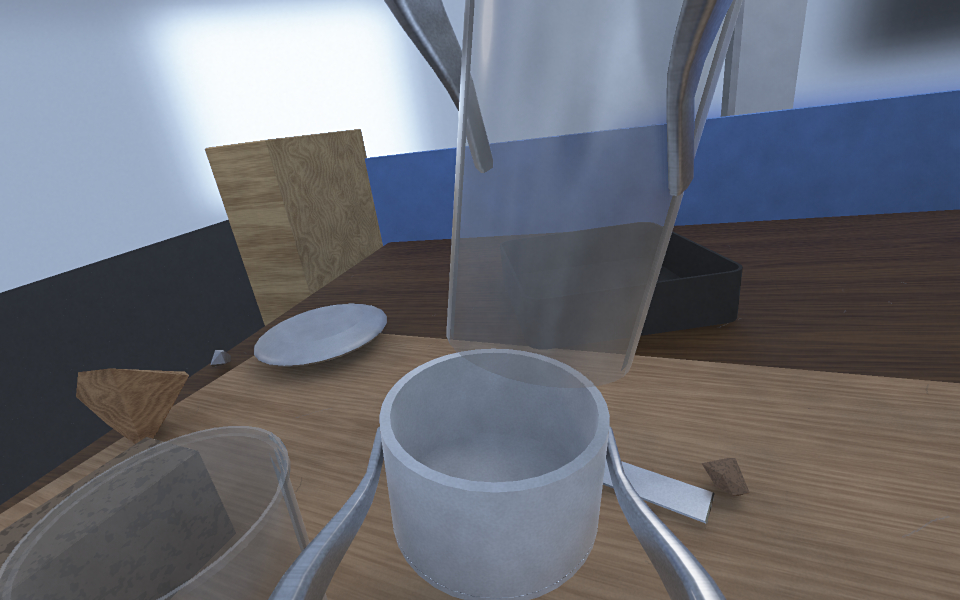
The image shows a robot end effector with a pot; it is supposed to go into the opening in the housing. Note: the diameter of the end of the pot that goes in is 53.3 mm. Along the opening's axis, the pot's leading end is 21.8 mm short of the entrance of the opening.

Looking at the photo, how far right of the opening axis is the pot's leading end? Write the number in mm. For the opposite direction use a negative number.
+12.9

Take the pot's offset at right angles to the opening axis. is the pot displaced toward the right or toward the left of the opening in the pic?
toward the right

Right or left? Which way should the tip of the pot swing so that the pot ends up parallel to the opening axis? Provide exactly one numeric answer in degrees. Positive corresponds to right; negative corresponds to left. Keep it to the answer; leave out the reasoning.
+7

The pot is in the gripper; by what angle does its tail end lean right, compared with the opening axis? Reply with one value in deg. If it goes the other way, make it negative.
+7

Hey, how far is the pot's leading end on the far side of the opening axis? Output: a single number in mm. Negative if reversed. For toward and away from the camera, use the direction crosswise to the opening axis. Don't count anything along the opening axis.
+1.5

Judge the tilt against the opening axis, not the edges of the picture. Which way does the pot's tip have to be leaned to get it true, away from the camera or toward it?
Away

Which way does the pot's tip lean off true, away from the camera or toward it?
Toward
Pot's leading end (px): [537, 339]
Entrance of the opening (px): [493, 403]
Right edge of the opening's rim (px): [597, 407]
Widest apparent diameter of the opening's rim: 208 px
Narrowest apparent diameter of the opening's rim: 129 px
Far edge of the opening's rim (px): [497, 352]
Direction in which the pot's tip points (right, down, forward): [-0.12, 0.94, 0.33]
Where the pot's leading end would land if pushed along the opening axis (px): [535, 402]
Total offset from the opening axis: 13.0 mm
